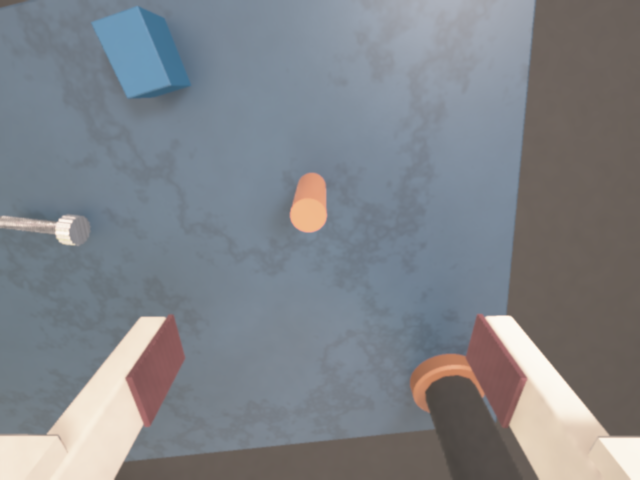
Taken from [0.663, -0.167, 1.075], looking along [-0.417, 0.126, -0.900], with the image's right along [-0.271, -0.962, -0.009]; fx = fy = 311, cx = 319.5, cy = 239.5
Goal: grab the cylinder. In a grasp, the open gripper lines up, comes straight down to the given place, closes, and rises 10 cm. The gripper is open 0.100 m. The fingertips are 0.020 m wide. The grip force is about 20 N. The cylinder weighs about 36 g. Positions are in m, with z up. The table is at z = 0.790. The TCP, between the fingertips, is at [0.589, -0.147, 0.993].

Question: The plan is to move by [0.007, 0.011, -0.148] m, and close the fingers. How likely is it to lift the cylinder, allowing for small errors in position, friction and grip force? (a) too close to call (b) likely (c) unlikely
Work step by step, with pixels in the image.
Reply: Open fingertips: [242, 195] and [372, 194]
Their height above the table: 0.055 m
Way in: clear.
The fingers overlap it by 0.019 m from their tips.
Width at the pads: 0.026 m
Once gripped, the pads press on it head-on.
Weight: about 36 g
Center of mass: [310, 199], 0.007 m horizontally from the middle of where it's gripped
The pads can hold that.
Answer: b

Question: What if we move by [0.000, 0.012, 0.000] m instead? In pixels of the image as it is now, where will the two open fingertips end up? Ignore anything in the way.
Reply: [148, 343] and [433, 343]
